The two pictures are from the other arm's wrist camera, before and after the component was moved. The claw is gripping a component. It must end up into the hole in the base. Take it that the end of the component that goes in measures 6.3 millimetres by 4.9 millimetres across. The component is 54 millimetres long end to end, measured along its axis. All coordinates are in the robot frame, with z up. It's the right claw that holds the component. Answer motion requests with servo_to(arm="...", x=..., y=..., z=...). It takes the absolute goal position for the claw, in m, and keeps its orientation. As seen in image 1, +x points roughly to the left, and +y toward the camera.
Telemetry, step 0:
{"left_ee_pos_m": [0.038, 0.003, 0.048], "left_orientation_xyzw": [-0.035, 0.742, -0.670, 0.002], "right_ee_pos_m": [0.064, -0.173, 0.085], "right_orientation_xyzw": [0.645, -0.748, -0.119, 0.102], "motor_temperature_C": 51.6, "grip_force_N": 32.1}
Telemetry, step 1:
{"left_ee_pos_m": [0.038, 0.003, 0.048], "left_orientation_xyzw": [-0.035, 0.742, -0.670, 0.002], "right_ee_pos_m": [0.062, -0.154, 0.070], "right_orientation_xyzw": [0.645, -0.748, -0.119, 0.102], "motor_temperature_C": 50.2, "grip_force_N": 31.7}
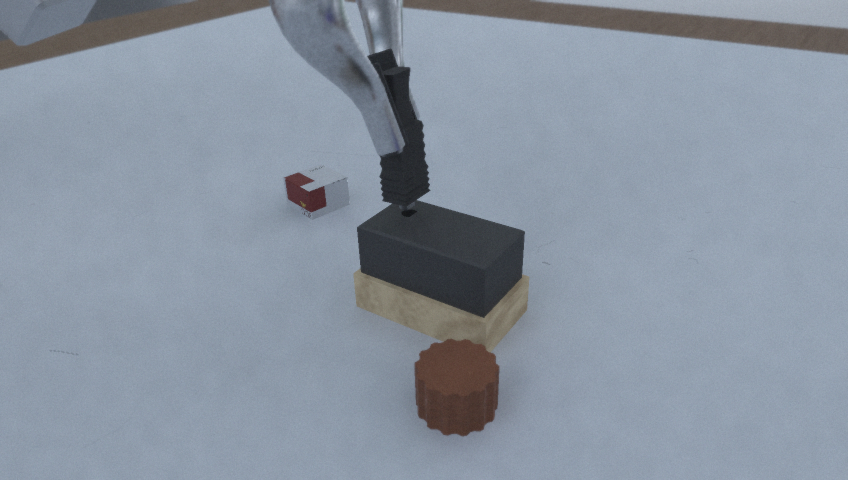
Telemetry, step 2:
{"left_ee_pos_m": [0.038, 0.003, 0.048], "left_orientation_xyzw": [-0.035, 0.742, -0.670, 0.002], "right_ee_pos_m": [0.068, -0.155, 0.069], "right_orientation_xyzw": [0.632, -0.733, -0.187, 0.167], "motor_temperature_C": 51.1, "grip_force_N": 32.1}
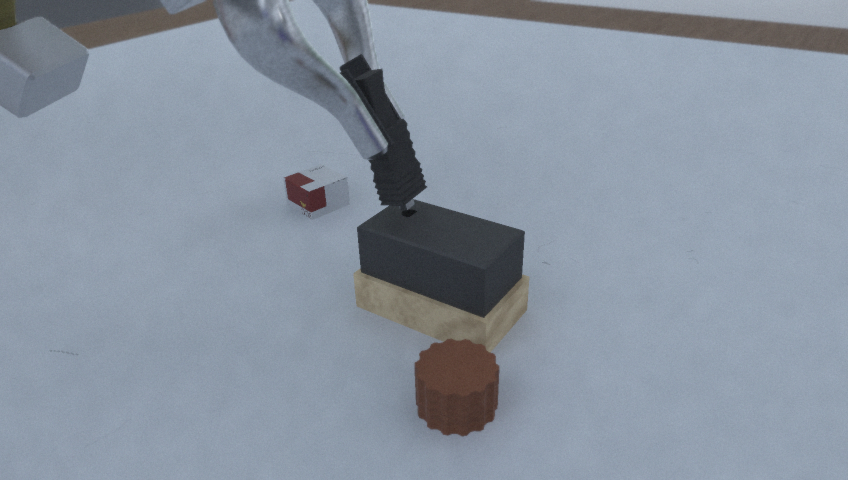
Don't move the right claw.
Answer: servo_to(arm="right", x=0.068, y=-0.155, z=0.069)
